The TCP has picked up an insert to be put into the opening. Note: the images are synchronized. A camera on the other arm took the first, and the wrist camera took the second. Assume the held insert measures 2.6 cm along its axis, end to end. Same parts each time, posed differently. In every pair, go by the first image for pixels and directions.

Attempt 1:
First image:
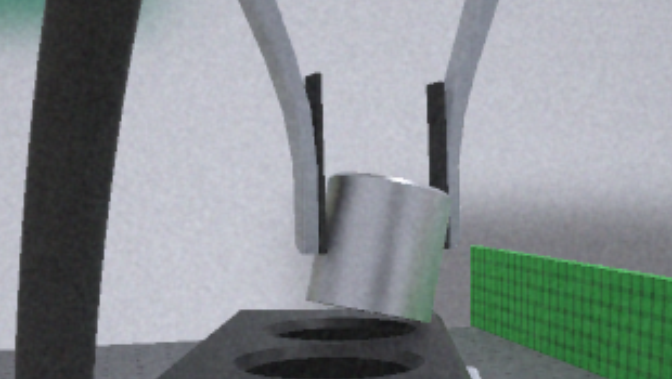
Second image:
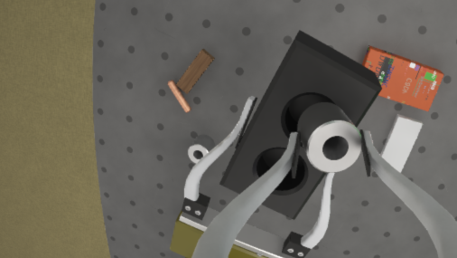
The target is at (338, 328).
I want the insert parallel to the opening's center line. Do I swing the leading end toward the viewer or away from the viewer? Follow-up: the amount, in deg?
away, 7.8 degrees

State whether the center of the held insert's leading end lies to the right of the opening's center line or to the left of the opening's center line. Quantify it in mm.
right, 6.0 mm
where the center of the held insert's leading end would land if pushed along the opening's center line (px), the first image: (368, 326)
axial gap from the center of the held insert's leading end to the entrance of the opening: 3.2 mm

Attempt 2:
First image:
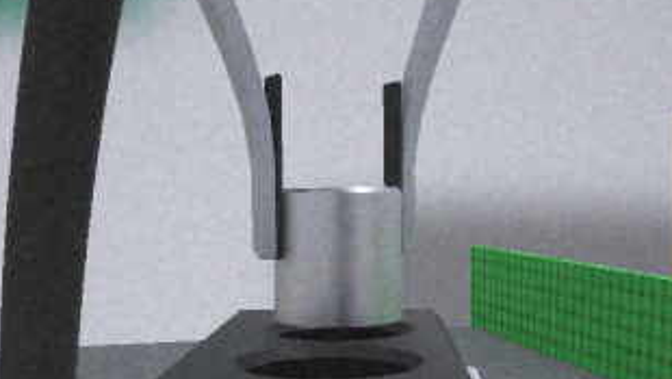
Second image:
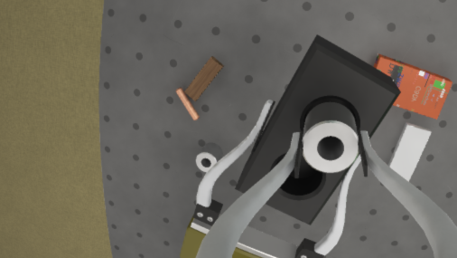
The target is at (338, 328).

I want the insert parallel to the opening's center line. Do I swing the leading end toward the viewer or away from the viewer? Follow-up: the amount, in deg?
0.0 degrees

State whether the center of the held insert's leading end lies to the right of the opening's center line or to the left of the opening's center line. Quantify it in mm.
0.0 mm
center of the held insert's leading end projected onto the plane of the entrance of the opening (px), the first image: (338, 328)
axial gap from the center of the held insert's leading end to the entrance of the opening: 2.2 mm

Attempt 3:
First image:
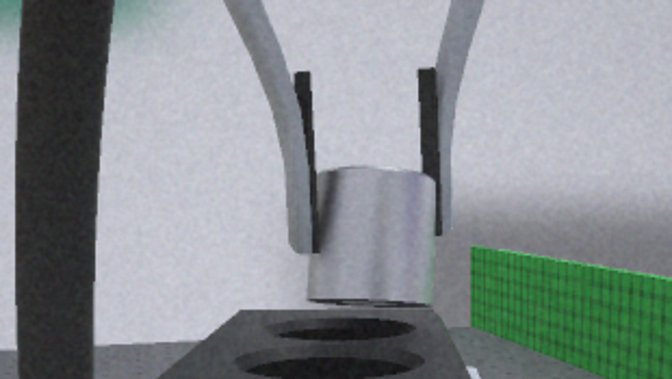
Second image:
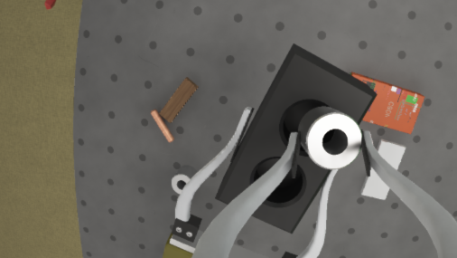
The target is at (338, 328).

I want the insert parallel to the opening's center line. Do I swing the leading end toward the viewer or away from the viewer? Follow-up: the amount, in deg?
away, 10.2 degrees

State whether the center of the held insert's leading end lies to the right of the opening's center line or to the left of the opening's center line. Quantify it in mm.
right, 6.4 mm
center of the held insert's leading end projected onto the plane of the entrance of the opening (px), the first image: (369, 325)
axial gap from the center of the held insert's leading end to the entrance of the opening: 4.7 mm

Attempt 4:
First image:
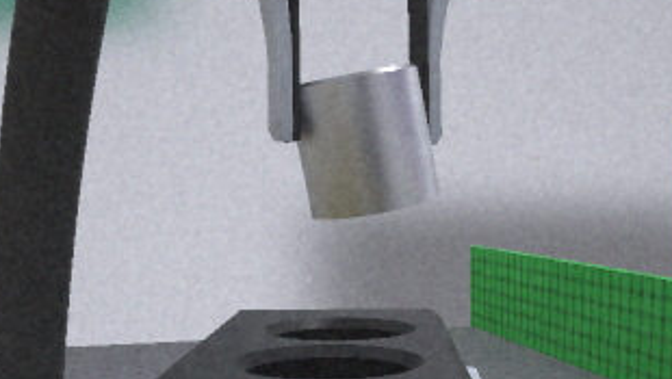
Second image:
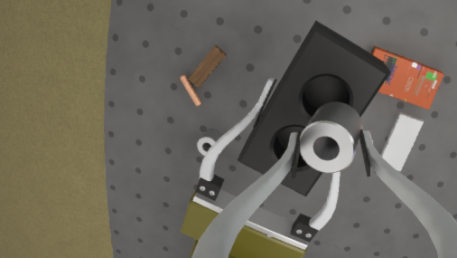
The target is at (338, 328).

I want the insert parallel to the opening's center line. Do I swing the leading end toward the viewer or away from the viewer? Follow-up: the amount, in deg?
toward, 7.0 degrees

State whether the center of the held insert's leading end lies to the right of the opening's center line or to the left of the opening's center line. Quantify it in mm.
right, 7.8 mm
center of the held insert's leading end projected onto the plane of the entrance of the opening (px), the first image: (376, 329)
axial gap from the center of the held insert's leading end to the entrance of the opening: 25.2 mm

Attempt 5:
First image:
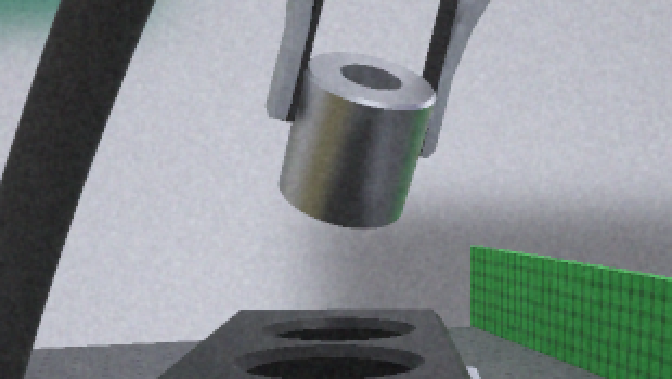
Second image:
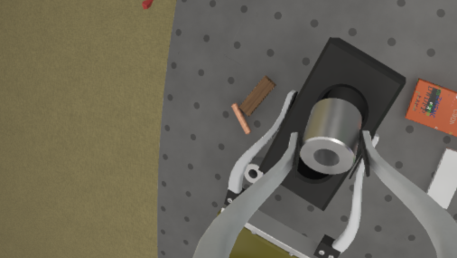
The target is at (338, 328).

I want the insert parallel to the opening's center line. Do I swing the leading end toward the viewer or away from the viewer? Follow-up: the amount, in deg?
toward, 29.0 degrees

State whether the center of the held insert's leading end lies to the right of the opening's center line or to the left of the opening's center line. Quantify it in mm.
right, 0.8 mm
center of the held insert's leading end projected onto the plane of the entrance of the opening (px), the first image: (342, 326)
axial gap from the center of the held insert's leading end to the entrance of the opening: 27.5 mm

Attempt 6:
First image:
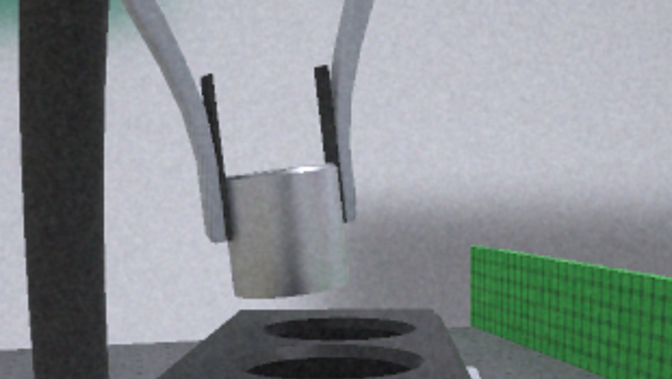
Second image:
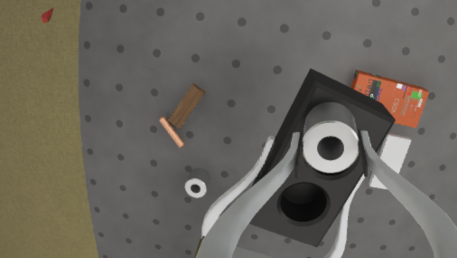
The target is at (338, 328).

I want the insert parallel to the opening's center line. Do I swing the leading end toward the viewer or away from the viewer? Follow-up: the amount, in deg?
toward, 3.0 degrees

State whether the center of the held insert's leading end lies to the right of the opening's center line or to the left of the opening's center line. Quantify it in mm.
left, 9.9 mm
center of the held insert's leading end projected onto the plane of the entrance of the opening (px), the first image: (292, 317)
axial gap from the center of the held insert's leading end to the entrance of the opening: 6.8 mm
